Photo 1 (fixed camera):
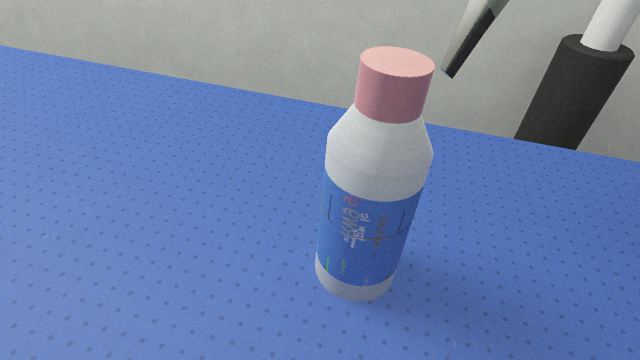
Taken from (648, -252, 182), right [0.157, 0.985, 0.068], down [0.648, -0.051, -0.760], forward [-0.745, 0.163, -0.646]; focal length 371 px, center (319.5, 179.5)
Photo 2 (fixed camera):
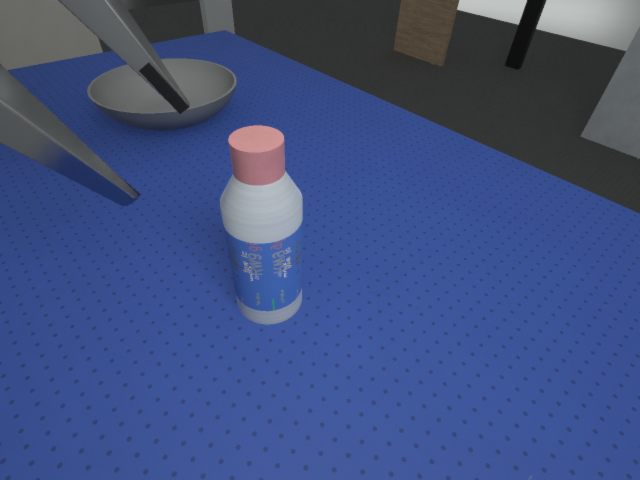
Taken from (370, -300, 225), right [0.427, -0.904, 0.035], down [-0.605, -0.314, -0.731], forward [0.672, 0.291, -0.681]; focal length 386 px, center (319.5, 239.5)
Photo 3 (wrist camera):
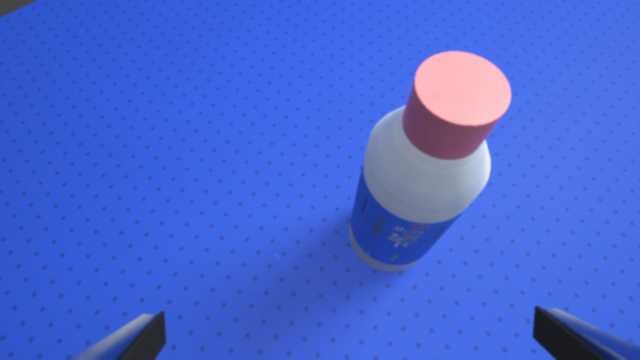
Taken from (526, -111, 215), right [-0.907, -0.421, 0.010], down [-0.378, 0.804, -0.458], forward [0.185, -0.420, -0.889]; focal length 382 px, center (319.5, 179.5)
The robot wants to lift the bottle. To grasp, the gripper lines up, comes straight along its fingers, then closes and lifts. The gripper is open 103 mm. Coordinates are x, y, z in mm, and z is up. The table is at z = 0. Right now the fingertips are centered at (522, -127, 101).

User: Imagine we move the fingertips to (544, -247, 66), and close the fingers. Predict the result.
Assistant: It's held firmly, and lifts cleanly.

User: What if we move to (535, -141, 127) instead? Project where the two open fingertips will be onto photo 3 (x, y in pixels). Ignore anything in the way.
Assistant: (116, 233) and (543, 228)

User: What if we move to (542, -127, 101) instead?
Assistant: (107, 295) and (463, 290)

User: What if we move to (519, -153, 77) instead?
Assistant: (238, 269) and (520, 266)
